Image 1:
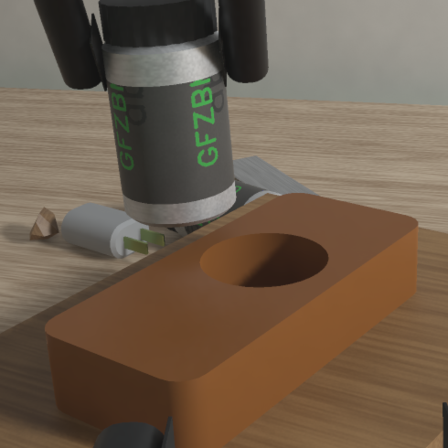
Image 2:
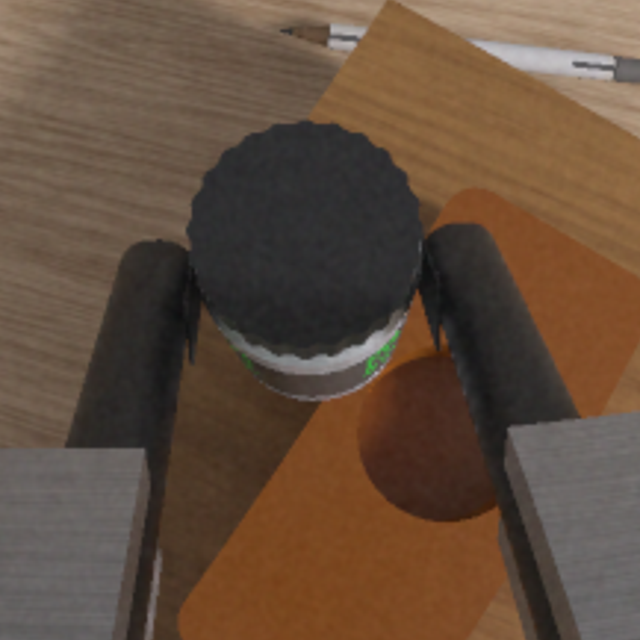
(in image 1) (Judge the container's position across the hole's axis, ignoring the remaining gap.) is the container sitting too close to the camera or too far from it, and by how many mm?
too far from the camera, 29.3 mm

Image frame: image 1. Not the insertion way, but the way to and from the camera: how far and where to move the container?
29.3 mm closer to the camera

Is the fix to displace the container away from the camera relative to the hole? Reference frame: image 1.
No

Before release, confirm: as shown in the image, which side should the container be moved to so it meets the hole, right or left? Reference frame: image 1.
Right

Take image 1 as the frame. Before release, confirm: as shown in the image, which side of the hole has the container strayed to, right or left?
Left

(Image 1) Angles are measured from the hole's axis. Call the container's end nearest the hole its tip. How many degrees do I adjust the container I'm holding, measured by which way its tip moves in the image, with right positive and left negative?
-2°
